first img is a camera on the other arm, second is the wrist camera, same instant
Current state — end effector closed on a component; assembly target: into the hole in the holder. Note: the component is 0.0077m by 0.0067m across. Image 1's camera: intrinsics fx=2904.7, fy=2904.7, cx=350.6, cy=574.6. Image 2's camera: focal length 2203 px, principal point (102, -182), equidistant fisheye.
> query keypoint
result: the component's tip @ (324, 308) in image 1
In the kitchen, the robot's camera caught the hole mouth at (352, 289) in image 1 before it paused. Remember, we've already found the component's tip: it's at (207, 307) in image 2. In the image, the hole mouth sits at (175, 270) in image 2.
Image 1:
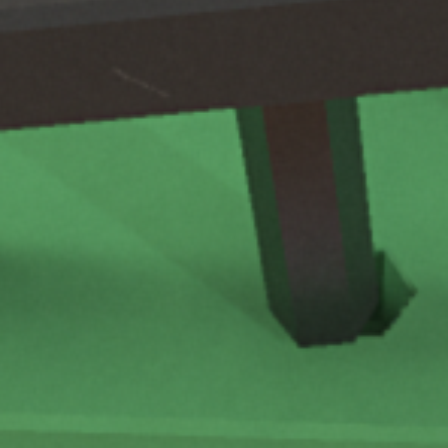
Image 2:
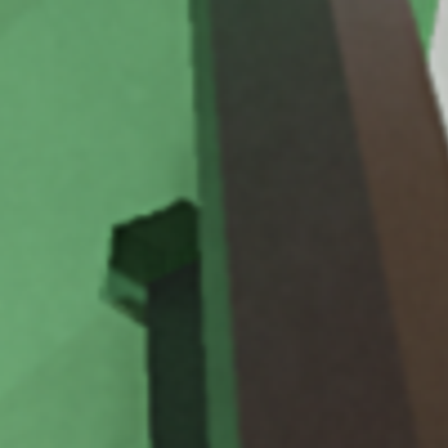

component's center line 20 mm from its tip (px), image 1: (300, 138)
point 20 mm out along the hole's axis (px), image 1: (355, 112)
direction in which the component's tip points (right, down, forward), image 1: [0.07, 0.46, 0.88]
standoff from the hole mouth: 0.4 mm
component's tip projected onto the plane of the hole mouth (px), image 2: (207, 303)
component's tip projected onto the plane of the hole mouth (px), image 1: (324, 311)
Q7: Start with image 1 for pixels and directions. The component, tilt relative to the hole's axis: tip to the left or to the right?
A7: right
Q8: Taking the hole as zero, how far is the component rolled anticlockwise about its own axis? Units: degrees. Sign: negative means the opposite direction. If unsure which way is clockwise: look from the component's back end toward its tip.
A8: 6
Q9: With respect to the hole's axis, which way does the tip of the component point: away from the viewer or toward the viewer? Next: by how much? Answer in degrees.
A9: away, 1°
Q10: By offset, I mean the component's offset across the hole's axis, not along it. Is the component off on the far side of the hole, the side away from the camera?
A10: No
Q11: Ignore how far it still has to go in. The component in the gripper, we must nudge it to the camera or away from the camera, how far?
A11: Away from the camera, 1.9 mm.
